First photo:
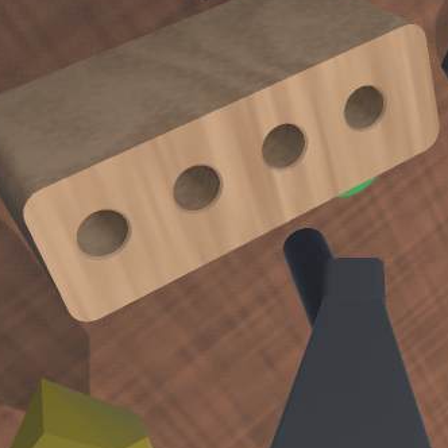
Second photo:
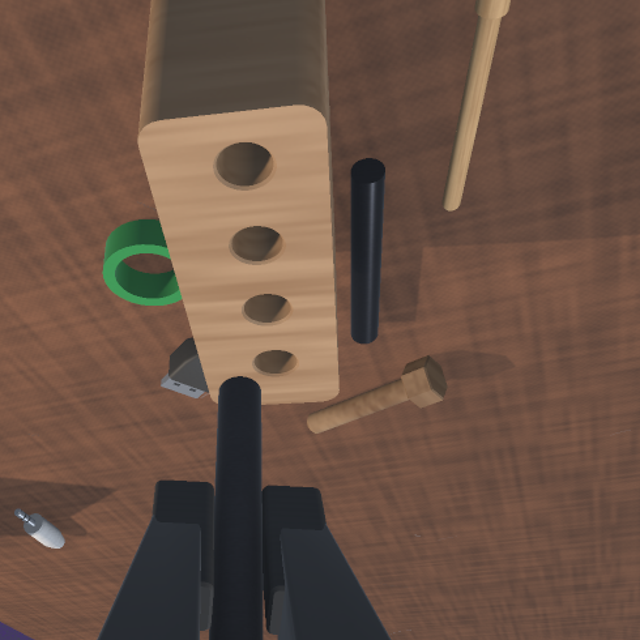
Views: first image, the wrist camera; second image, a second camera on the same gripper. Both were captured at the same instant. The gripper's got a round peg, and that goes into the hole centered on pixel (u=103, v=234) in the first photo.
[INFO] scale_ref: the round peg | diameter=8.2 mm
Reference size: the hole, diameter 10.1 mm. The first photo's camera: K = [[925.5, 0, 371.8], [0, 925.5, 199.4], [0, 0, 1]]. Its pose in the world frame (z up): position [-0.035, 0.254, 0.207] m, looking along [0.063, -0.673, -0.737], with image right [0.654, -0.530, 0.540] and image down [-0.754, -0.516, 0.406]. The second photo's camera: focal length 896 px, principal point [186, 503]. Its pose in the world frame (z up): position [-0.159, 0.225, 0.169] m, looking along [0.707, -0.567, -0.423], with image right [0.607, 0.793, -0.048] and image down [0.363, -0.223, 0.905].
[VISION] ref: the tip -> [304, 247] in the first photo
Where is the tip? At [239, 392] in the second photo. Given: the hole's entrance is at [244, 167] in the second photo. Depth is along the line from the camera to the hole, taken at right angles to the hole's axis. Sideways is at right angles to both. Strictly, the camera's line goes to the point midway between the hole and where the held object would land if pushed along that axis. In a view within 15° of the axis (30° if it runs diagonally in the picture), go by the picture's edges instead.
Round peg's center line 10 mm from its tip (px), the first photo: [316, 276]
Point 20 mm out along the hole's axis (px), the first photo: [140, 283]
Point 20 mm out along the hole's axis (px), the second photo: [242, 256]
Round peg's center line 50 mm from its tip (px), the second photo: [236, 607]
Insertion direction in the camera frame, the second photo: [0.05, -0.90, 0.42]
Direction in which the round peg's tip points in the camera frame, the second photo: [0.05, -0.75, 0.66]
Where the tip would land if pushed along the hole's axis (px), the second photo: [243, 275]
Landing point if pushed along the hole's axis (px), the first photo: [238, 186]
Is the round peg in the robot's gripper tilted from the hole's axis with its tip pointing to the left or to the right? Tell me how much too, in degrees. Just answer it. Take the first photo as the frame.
Right, 15 degrees
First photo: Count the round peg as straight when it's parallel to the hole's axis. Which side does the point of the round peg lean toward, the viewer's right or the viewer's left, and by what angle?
The viewer's right, 15°
